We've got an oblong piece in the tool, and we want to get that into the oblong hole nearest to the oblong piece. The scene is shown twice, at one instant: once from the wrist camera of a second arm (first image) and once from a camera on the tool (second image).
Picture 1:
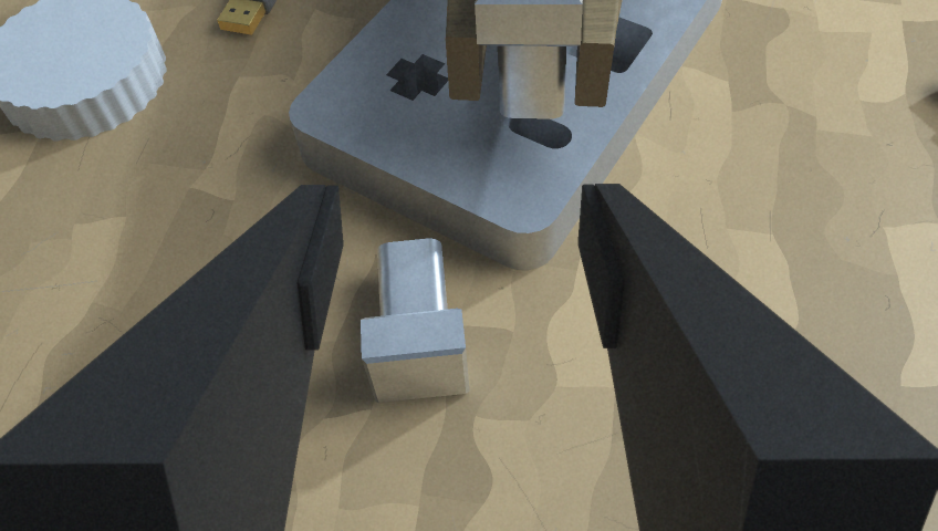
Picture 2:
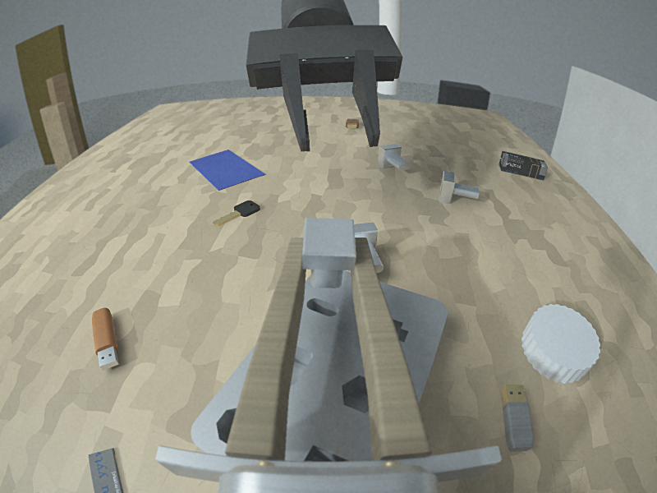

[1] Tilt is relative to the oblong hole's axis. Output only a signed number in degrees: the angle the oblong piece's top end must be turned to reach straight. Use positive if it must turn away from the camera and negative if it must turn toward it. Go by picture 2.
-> 11
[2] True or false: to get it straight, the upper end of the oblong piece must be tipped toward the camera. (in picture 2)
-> False
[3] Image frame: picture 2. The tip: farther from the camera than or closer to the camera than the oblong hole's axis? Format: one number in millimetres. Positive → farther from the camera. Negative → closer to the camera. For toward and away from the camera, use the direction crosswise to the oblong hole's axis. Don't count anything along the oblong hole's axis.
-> +6
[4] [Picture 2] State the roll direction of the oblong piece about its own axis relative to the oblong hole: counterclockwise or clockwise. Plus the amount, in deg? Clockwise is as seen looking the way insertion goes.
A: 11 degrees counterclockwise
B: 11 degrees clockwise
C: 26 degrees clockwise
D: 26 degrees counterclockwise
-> D
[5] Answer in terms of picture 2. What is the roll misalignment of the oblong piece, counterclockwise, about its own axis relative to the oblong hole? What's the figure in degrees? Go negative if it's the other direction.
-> +26
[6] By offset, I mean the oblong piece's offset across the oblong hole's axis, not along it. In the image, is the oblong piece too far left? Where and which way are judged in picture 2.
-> No
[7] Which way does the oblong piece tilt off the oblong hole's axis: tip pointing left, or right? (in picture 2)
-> Left
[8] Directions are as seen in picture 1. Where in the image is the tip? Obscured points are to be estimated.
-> [532, 110]
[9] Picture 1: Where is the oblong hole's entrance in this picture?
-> [539, 129]
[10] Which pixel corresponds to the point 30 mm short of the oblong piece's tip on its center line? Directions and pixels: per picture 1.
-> [531, 7]
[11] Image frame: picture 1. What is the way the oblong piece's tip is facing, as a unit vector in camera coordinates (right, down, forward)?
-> [0.06, 0.70, 0.71]
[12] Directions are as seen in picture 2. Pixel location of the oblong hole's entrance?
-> [322, 307]
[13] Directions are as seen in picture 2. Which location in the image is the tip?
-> [326, 282]
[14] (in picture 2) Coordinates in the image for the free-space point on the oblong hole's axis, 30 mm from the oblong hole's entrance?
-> [322, 267]
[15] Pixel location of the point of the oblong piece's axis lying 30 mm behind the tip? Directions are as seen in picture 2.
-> [328, 246]
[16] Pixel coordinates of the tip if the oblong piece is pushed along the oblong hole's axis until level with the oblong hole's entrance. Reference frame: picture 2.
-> [326, 299]
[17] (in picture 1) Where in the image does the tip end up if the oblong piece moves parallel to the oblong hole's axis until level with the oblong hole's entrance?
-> [530, 144]
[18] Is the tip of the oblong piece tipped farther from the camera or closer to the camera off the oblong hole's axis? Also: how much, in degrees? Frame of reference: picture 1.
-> Closer, 11 degrees
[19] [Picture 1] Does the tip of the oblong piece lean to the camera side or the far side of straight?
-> It leans to the camera side, by 11°.
